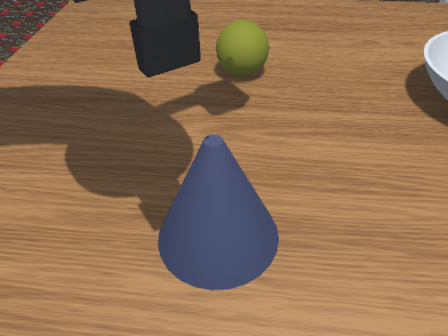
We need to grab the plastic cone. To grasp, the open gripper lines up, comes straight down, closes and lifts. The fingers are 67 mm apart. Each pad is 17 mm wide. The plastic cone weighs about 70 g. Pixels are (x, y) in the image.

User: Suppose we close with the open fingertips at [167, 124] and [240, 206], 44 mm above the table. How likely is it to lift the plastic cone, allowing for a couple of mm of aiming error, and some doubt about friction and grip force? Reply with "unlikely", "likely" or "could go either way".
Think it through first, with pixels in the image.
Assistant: Way in: clear.
The fingers overlap it by 21 mm from their tips.
Width at the pads: 24 mm
Once gripped, the pads press on it about 25° from head-on.
Weight: about 70 g
Center of mass: [217, 213], 1 mm horizontally from the middle of where it's gripped
The pads can hold that.
Answer: likely
